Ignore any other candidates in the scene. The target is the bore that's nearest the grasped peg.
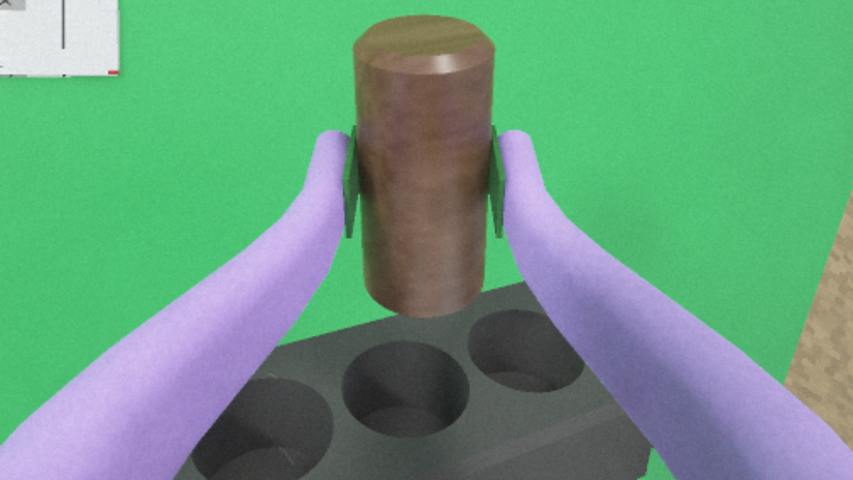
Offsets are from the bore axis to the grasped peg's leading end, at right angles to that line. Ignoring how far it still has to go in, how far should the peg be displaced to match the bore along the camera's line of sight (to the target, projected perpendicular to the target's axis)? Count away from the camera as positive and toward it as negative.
+0.9 mm
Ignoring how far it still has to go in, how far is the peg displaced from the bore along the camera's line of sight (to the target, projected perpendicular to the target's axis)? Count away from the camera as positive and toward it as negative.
-0.9 mm
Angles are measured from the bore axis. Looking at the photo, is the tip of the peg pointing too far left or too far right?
It's pointing too far right.
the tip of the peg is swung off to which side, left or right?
right
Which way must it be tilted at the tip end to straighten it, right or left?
left
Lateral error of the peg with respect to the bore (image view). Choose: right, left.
Right
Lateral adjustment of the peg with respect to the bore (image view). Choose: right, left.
Left
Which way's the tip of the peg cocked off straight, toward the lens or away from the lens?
Away
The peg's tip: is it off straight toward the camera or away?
Away, by 5°.
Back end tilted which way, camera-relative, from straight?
Toward the camera.
